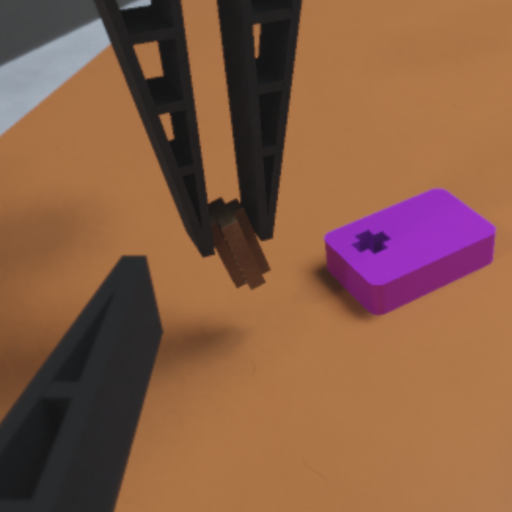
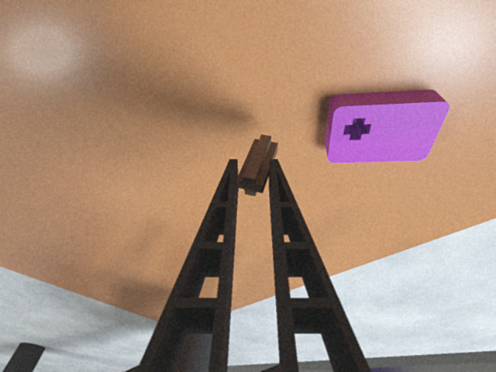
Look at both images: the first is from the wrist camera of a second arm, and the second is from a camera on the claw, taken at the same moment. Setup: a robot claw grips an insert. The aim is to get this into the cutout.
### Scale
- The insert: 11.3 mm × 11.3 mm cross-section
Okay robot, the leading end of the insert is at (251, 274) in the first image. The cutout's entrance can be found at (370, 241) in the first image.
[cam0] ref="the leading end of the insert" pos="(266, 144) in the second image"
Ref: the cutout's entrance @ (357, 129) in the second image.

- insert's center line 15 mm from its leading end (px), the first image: (235, 242)
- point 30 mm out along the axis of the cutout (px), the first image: (367, 160)
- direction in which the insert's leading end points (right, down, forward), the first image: [0.18, 0.56, 0.81]
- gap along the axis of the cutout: 8 mm
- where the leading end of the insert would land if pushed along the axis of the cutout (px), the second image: (266, 135)
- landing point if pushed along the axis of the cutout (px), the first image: (254, 294)
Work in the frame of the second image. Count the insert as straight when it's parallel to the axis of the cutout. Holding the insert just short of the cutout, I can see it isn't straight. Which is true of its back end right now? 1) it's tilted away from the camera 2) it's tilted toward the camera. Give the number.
1
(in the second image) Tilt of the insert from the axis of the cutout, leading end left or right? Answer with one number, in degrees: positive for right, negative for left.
+14
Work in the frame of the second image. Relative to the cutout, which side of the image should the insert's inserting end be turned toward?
Left
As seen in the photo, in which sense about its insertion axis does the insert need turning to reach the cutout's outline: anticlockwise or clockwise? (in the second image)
anticlockwise
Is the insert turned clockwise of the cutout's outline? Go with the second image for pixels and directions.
Yes.
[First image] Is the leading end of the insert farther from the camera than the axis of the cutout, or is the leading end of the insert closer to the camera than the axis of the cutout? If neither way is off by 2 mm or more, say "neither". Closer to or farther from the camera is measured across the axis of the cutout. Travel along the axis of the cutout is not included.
closer
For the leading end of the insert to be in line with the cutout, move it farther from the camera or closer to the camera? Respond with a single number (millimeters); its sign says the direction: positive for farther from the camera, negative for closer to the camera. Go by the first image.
+20
